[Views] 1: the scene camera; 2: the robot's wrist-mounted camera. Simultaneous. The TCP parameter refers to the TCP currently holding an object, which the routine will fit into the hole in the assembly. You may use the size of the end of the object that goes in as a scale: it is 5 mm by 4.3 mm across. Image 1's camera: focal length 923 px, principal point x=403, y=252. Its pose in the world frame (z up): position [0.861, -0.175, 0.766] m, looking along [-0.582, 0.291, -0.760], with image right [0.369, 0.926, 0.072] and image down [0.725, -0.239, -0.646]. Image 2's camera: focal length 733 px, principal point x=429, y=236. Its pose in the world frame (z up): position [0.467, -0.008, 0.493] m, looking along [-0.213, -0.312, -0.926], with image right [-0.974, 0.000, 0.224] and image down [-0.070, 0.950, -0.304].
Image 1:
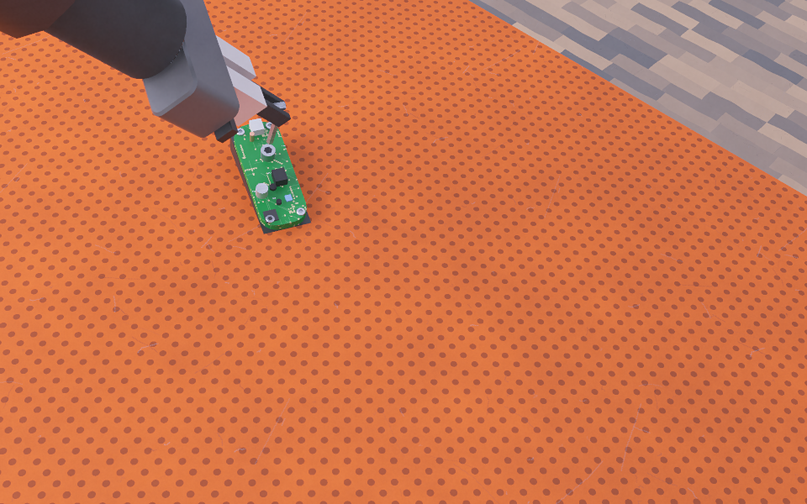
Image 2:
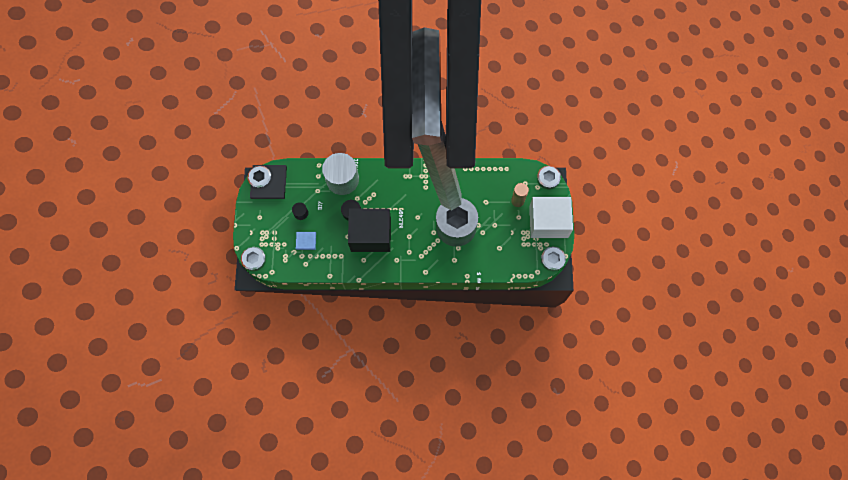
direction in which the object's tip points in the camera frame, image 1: [-0.28, 0.39, 0.88]
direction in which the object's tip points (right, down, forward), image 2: [0.12, 0.22, 0.97]
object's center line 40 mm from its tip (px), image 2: x=429, y=132
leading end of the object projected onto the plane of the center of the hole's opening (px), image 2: x=449, y=218
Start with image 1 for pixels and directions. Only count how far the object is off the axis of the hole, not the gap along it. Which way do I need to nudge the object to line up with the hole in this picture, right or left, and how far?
Left, 0.8 mm
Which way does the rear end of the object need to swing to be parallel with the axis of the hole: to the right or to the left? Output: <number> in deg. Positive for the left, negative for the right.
7
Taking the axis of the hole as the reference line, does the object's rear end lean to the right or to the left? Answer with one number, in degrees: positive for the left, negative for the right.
-7
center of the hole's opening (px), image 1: x=268, y=150
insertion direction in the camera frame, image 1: [-0.15, 0.47, 0.87]
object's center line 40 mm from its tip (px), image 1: x=279, y=109
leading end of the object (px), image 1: x=269, y=141
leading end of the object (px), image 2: x=451, y=199
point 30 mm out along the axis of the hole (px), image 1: x=269, y=123
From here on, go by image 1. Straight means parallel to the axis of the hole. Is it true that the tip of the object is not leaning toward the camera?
Yes
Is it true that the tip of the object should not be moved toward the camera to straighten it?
No
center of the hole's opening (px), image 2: x=457, y=217
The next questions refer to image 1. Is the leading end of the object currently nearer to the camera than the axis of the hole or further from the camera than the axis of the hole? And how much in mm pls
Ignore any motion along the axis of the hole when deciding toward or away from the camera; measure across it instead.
nearer, 1.5 mm
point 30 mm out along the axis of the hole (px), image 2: x=462, y=163
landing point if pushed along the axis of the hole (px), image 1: x=269, y=151
